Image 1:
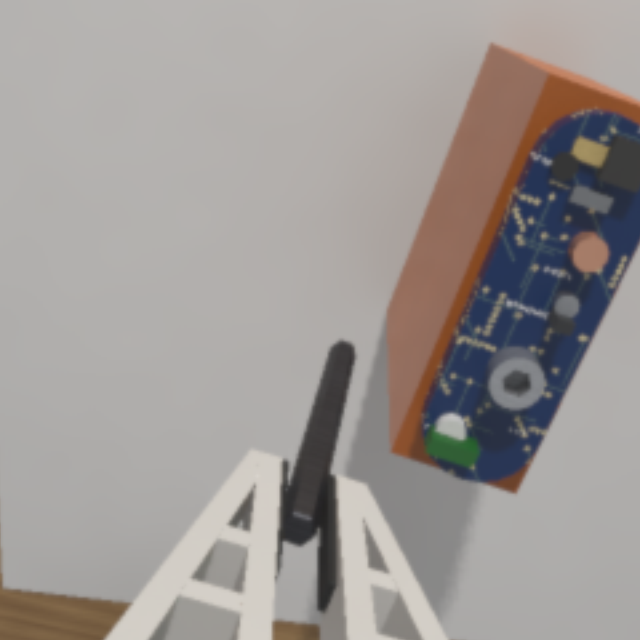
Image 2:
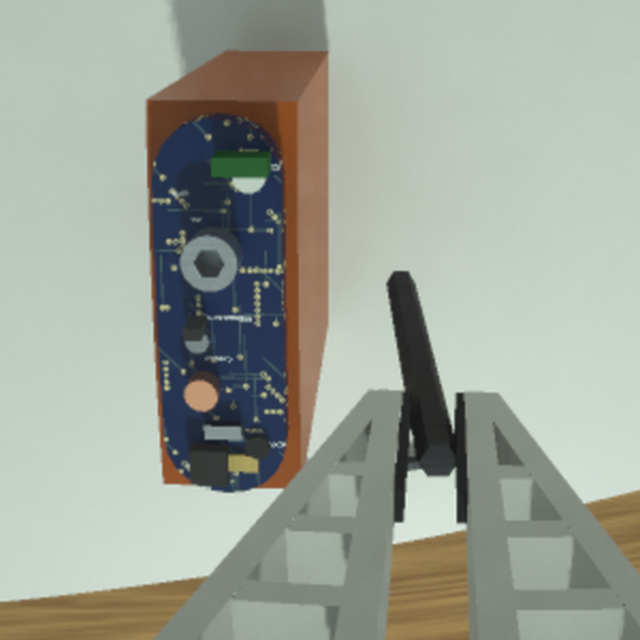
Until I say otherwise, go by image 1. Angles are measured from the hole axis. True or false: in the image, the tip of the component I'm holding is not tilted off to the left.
True

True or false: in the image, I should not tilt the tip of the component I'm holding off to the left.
False

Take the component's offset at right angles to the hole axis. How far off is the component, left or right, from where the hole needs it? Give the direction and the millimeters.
31.3 mm left

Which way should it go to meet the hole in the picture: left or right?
Right

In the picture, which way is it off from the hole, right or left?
left

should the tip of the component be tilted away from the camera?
no

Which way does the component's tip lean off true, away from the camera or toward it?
Away

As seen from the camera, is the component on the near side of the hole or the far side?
near

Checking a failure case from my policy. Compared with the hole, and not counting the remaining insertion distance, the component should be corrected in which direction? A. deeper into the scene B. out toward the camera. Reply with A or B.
A
